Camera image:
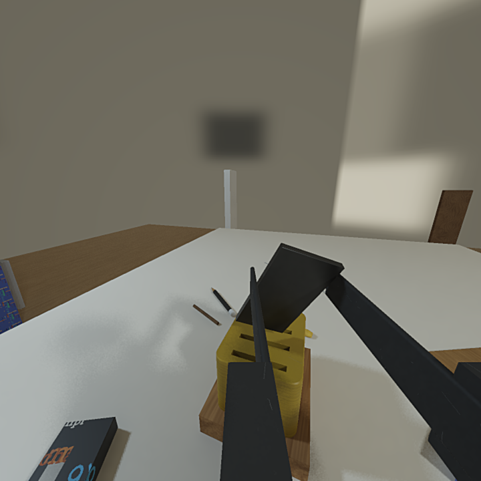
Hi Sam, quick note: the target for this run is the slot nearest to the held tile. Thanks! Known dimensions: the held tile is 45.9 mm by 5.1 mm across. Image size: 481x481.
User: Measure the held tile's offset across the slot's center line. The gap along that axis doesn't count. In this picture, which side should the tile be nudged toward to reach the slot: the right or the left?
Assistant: It should be nudged toward the right.

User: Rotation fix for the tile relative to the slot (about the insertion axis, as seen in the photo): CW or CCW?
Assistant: CW

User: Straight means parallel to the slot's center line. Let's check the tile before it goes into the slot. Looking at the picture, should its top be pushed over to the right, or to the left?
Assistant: Left

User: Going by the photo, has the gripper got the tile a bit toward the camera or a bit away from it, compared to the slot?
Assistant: A bit away from the camera, 3 mm.

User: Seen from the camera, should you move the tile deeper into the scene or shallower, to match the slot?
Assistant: Shallower

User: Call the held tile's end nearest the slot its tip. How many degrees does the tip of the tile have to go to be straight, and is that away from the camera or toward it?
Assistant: 18°, toward the camera
